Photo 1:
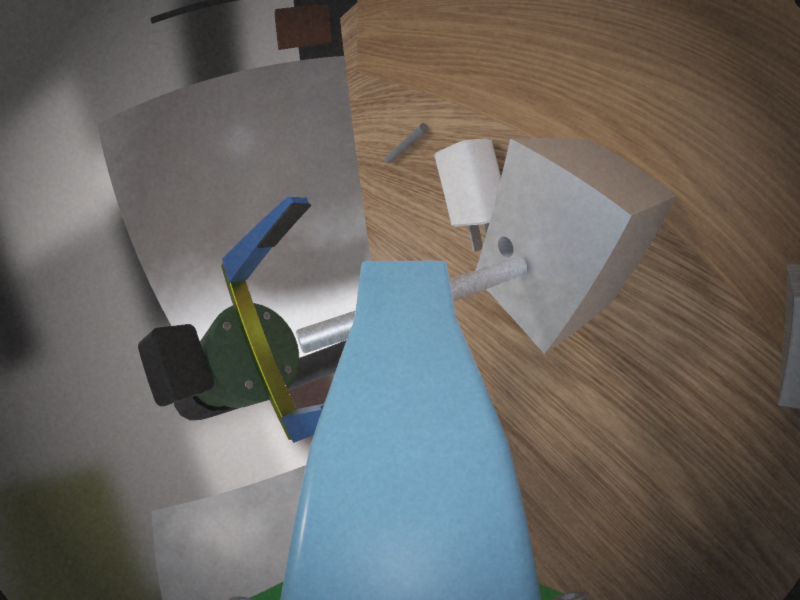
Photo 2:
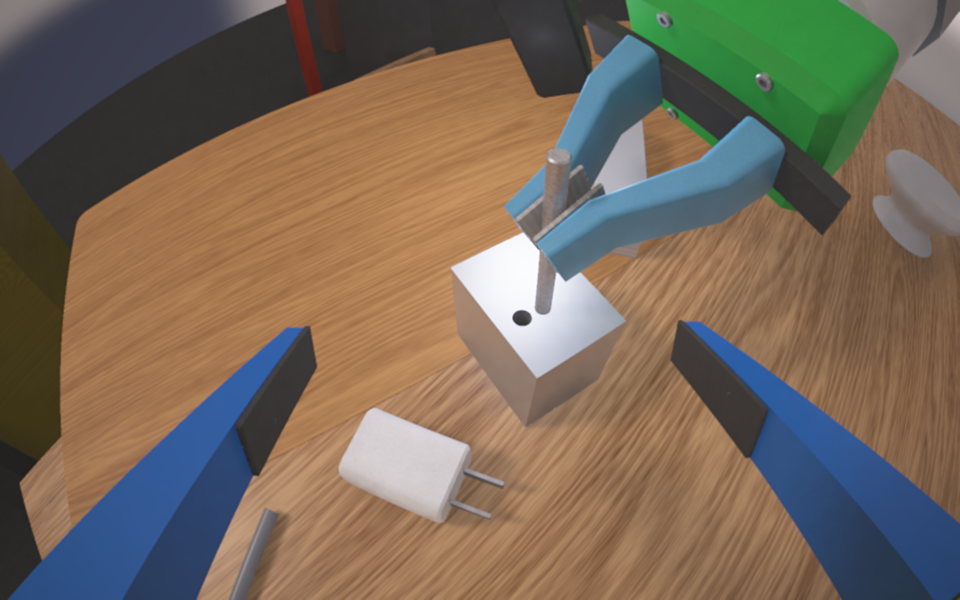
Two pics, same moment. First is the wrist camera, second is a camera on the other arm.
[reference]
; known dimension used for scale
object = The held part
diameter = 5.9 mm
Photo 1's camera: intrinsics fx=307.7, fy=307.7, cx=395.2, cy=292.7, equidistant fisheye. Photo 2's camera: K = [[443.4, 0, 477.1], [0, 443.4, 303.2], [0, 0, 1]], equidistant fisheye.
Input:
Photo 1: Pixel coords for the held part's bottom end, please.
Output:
(521, 265)
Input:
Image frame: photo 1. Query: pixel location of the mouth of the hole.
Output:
(505, 247)
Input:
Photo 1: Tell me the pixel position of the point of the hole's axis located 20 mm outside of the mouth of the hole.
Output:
(455, 264)
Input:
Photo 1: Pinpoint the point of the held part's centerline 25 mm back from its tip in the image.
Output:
(453, 289)
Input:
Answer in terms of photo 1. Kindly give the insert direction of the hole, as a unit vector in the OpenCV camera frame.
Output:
[0.88, -0.32, 0.34]
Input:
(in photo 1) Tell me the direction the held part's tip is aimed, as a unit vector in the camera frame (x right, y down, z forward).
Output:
[0.91, -0.30, 0.29]
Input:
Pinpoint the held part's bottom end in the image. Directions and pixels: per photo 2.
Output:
(542, 308)
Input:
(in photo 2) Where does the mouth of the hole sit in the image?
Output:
(522, 317)
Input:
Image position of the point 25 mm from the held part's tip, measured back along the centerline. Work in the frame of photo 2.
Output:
(547, 264)
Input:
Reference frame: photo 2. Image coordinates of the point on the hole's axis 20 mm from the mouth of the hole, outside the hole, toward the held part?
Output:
(526, 281)
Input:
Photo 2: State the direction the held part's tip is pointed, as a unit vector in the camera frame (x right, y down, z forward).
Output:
[0.06, 0.54, 0.84]
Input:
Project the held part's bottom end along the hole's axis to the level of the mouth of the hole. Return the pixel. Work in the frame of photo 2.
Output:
(542, 309)
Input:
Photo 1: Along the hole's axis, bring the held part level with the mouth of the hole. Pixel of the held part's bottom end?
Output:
(522, 265)
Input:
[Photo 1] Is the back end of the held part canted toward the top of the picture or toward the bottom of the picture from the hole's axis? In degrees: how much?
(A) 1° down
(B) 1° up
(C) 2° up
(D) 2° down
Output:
C
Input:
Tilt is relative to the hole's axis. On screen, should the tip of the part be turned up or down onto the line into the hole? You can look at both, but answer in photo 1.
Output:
up
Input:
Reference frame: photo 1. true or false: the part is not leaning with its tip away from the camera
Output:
true
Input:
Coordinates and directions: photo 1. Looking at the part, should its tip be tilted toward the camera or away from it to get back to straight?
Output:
away
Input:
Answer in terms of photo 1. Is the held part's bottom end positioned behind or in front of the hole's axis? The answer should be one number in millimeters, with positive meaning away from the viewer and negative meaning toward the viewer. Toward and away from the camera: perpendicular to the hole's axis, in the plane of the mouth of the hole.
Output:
-4.1
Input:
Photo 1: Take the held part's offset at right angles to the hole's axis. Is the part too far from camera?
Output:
No
